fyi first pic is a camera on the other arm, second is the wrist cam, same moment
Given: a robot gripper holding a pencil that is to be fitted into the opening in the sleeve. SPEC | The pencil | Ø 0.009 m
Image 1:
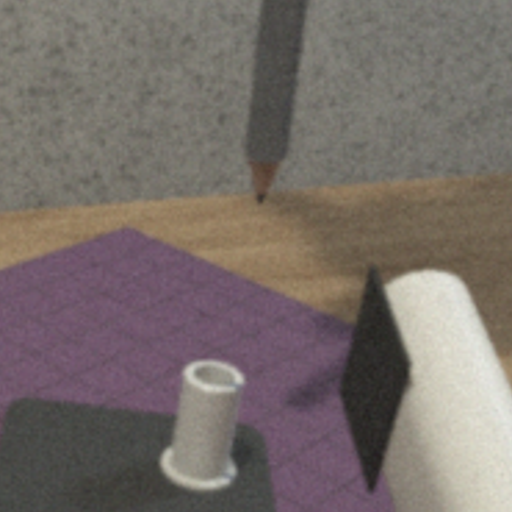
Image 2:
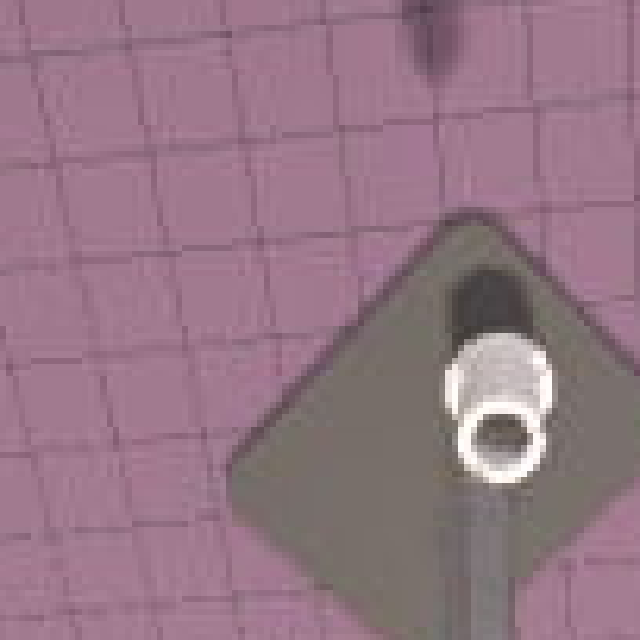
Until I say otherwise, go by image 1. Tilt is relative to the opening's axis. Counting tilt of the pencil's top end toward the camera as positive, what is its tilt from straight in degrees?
5°

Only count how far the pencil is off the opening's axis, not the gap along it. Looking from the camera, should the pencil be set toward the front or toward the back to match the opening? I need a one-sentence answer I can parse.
It should be set toward the front.

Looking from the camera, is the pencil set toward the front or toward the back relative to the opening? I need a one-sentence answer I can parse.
It is set toward the back.

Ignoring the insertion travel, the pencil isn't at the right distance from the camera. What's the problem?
It's too far from the camera.

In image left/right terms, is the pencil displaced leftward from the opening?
No

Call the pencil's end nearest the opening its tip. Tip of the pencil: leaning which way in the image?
Right

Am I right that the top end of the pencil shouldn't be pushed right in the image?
No

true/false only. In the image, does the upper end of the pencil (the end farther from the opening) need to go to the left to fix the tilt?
false
